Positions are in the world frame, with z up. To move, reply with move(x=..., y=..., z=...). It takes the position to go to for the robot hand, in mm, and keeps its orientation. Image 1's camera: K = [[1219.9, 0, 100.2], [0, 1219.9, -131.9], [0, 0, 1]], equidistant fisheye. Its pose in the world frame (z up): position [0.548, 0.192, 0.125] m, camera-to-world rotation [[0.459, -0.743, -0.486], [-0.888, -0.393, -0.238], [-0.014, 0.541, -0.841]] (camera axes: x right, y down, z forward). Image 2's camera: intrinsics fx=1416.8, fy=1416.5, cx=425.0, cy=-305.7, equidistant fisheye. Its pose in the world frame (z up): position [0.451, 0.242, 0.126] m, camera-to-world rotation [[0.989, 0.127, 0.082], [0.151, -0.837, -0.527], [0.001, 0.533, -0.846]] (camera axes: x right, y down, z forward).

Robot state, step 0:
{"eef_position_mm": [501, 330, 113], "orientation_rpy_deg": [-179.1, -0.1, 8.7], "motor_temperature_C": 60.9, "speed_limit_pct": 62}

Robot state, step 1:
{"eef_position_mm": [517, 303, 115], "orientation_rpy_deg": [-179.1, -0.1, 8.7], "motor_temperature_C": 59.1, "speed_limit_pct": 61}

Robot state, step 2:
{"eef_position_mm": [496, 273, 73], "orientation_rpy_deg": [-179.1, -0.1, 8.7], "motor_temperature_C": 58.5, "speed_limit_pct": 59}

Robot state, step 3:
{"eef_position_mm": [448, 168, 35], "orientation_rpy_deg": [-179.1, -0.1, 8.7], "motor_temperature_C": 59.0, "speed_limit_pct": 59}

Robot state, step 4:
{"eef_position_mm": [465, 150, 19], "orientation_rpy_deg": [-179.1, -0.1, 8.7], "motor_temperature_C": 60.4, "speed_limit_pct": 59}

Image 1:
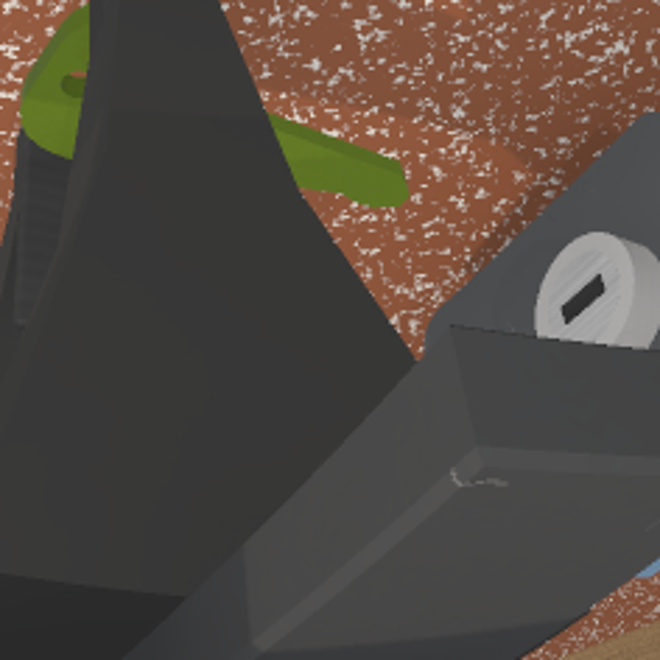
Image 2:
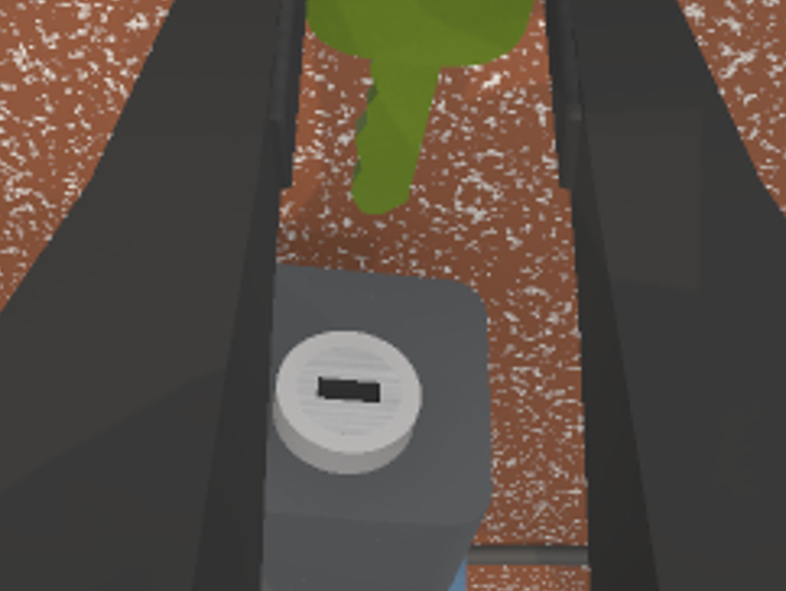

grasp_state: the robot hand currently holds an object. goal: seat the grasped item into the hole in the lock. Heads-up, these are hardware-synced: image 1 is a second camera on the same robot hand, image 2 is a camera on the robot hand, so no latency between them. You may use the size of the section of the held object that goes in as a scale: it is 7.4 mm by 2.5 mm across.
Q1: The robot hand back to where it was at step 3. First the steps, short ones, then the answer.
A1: Now at [465, 150, 19]
Move by [-17, 18, 16]
x: 465 - 17 = 448
y: 150 + 18 = 168
z: 19 + 16 = 35
So: move(x=448, y=168, z=35)
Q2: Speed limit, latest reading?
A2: 59%
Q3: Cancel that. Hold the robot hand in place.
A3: move(x=465, y=150, z=19)
